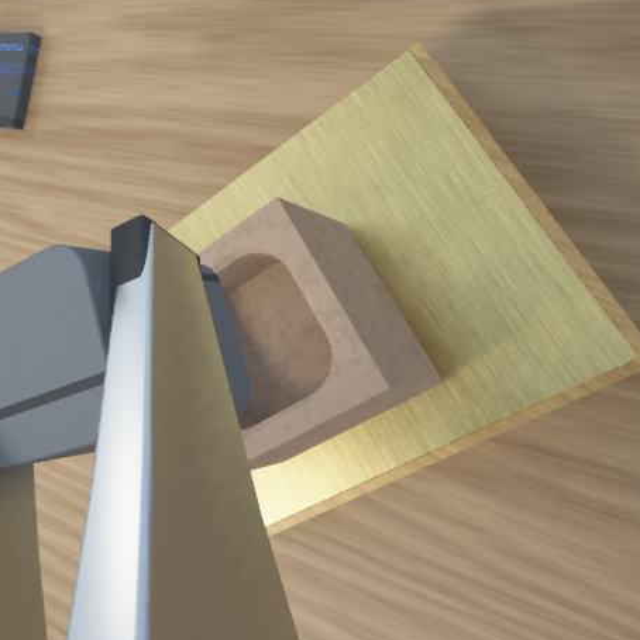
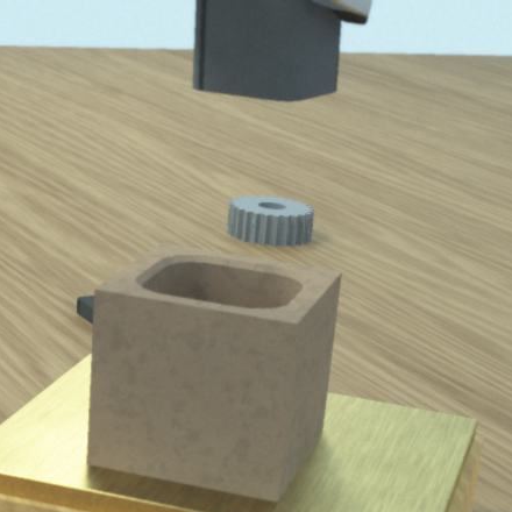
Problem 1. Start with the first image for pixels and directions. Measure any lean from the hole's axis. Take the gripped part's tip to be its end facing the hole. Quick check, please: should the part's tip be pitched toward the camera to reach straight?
No
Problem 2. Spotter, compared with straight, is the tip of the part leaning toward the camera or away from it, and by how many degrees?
Toward the camera, 2°
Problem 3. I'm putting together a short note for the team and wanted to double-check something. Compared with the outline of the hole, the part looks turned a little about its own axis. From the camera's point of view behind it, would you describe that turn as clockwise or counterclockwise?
Clockwise
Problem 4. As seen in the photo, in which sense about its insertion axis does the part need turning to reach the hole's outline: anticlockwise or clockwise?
anticlockwise
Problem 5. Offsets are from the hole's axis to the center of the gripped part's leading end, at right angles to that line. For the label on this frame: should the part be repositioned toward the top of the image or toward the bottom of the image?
Top
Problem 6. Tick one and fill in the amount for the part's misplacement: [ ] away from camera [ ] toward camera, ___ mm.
Toward camera, 9 mm
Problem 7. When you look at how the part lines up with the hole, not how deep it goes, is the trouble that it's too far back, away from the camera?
No
